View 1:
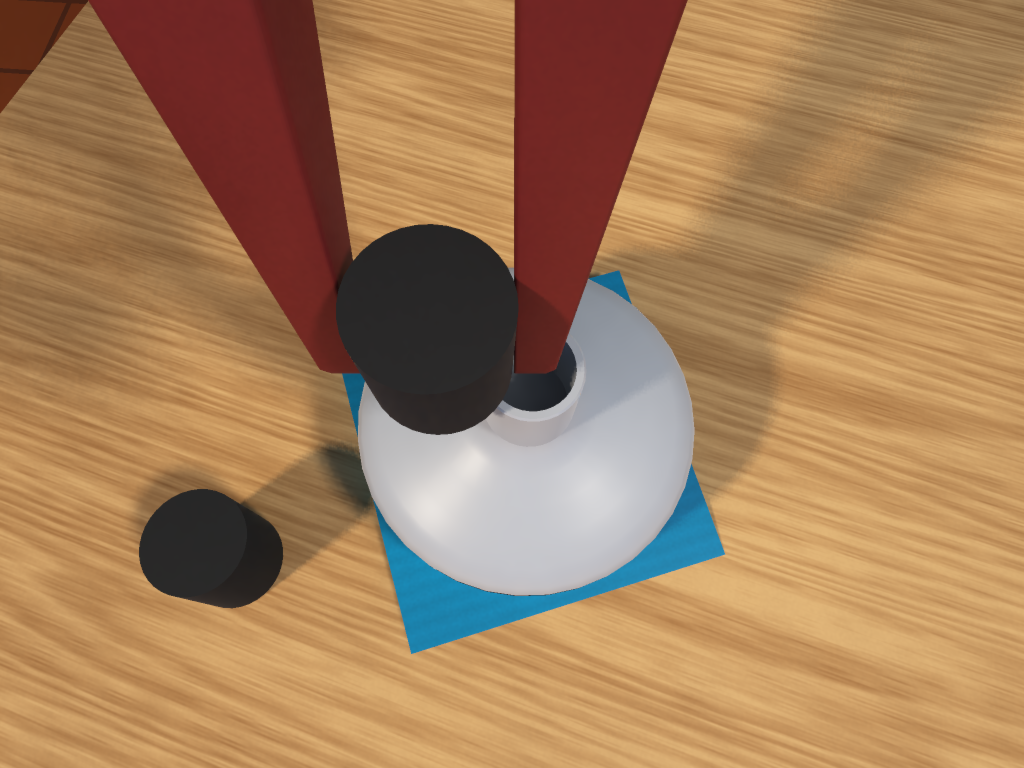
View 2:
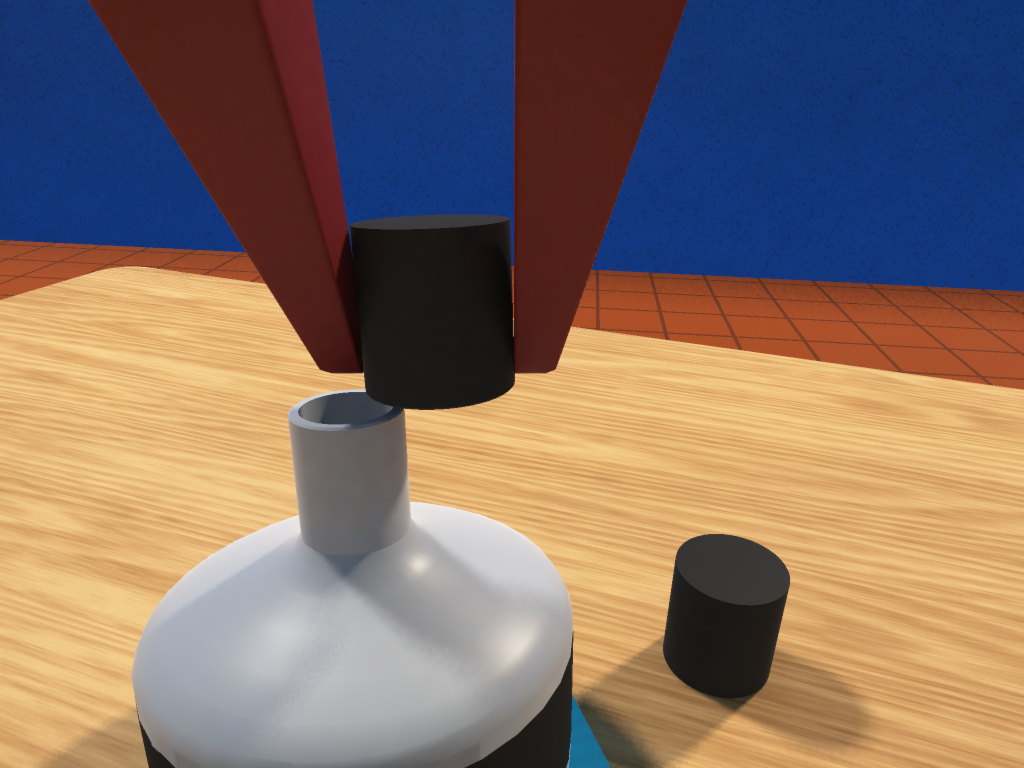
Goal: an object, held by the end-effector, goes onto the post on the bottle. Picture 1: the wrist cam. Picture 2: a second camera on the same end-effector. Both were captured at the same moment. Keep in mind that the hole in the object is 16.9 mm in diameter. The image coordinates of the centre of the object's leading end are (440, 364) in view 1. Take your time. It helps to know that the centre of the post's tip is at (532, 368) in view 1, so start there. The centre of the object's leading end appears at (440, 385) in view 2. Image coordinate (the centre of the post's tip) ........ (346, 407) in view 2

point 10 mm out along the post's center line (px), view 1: (535, 345)
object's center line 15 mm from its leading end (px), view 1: (432, 328)
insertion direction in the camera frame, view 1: [-0.01, 0.28, 0.96]
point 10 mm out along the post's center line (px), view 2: (340, 337)
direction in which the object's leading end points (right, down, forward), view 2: [0.03, 0.95, 0.30]
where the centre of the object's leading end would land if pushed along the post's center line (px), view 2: (441, 405)
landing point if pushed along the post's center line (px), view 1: (442, 370)

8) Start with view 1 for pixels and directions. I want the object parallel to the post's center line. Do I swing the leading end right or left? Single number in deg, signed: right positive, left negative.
1

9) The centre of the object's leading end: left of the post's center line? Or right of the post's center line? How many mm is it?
13.2 mm left

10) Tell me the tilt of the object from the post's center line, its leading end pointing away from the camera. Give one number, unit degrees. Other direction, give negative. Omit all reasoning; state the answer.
1
